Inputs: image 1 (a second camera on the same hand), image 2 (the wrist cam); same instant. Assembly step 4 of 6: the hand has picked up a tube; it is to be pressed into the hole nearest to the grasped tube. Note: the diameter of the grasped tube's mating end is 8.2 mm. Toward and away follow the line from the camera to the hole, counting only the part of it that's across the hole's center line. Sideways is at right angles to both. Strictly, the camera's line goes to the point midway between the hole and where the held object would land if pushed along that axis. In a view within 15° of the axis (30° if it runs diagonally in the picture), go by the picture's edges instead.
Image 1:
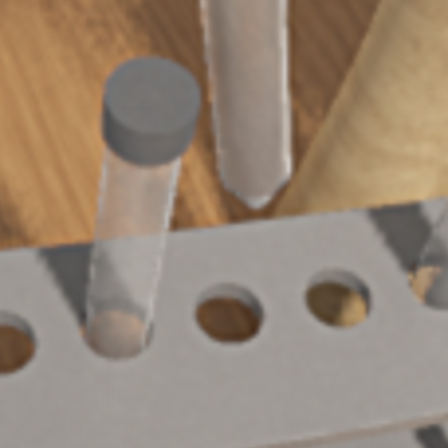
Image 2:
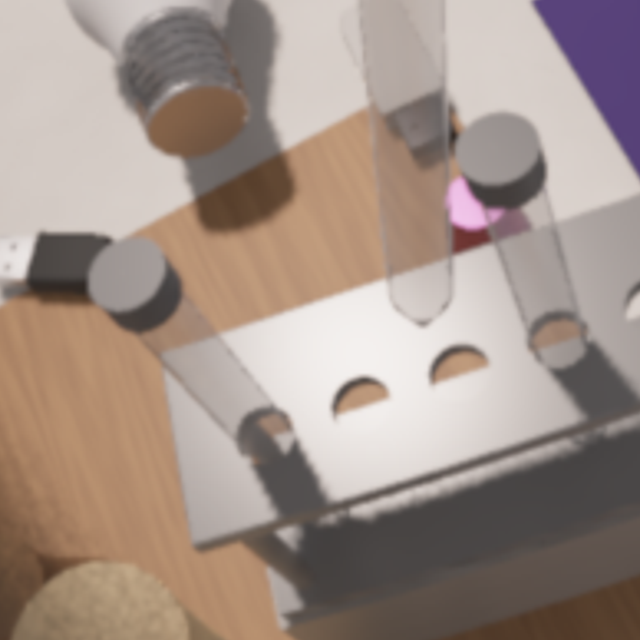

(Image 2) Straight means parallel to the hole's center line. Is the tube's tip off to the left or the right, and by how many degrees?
The left, 11°
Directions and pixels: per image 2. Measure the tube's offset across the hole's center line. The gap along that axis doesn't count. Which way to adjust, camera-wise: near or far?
Far.
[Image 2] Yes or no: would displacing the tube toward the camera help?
No
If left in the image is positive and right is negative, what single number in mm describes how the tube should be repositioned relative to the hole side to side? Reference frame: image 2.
-1.4 mm
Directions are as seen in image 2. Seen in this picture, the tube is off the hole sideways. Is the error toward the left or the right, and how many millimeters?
Toward the left, 1.4 mm
